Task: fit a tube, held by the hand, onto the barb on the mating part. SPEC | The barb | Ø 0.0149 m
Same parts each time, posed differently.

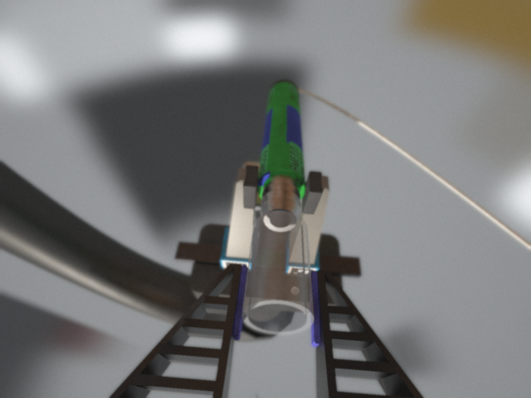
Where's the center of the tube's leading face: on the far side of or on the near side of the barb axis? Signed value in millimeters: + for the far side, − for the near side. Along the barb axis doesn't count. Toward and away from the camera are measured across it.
0
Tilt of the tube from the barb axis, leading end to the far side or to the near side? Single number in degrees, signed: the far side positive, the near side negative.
0
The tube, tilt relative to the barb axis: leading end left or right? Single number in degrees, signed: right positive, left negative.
0
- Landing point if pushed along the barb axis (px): (280, 220)
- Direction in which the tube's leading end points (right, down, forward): [0.06, -0.65, 0.76]

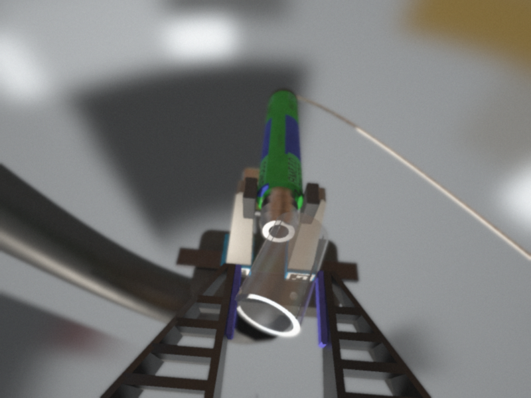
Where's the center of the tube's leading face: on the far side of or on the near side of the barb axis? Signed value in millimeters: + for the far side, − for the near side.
-5
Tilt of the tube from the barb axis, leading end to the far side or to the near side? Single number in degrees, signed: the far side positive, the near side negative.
0
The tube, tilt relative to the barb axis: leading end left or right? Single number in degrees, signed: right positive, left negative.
19
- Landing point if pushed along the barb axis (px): (300, 221)
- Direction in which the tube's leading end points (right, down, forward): [0.39, -0.62, 0.68]

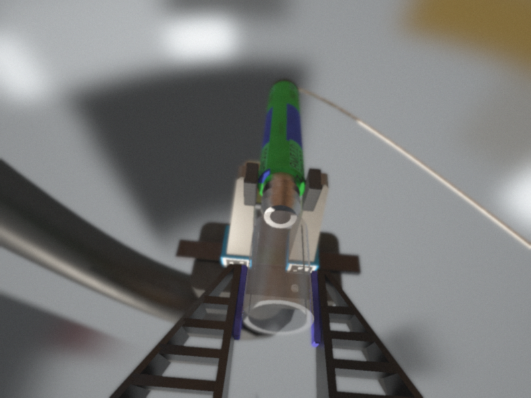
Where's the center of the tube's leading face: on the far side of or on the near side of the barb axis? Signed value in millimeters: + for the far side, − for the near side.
0
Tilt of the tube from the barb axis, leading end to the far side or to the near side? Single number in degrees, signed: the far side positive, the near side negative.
0
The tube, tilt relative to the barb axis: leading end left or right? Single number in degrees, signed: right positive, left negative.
0
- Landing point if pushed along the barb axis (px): (280, 217)
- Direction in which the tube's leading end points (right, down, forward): [0.06, -0.64, 0.76]

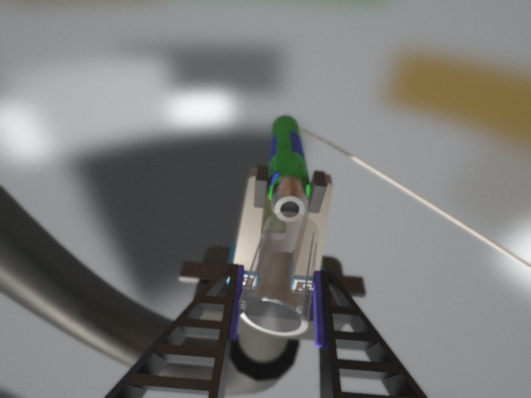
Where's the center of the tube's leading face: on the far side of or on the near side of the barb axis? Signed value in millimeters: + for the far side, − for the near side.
0
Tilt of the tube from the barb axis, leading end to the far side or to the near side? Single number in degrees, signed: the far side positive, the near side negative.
-10
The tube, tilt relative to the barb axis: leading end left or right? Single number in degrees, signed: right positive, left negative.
12
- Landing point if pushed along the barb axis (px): (290, 209)
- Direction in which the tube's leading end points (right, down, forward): [0.23, -0.62, 0.75]

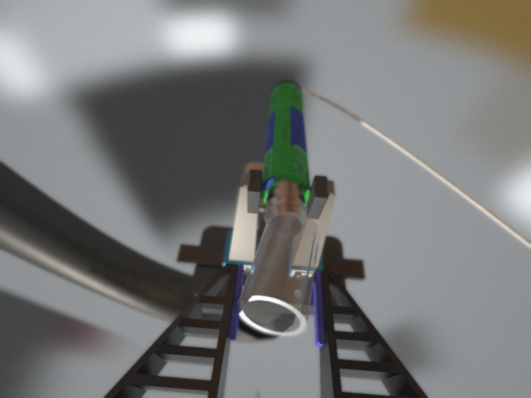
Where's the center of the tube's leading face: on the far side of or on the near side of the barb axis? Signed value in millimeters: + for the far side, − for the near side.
0
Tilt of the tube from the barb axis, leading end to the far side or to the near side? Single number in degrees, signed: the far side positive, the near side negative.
2
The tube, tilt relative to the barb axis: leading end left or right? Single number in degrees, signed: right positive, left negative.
11
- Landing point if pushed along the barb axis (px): (292, 227)
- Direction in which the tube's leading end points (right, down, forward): [0.26, -0.61, 0.75]

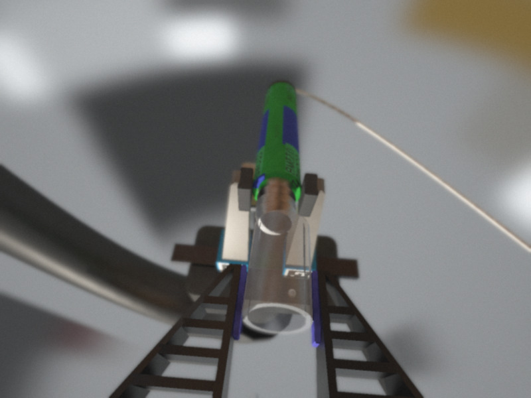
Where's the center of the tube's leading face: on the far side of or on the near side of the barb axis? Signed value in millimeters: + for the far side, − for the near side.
0
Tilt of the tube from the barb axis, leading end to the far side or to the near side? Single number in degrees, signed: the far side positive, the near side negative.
-3
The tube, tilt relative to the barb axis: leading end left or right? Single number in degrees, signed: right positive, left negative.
2
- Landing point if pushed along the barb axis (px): (282, 223)
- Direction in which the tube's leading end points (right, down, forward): [0.09, -0.68, 0.73]

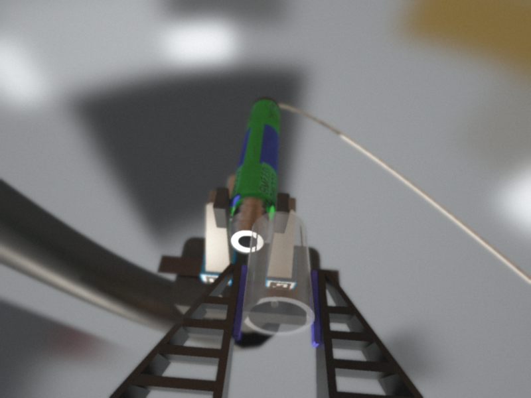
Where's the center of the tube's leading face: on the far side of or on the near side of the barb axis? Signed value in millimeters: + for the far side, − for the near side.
-9
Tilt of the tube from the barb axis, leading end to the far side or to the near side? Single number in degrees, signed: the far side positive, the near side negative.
2
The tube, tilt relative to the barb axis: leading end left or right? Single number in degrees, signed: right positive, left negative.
0
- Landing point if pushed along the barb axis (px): (279, 227)
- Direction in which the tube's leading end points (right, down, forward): [0.05, -0.61, 0.79]
